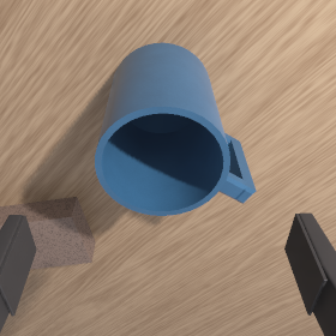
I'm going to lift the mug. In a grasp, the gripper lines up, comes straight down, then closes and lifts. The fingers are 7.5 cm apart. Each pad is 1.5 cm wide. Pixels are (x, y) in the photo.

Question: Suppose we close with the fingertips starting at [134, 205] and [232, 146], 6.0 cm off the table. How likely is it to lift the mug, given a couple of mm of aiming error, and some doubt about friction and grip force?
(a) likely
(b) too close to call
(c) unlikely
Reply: b
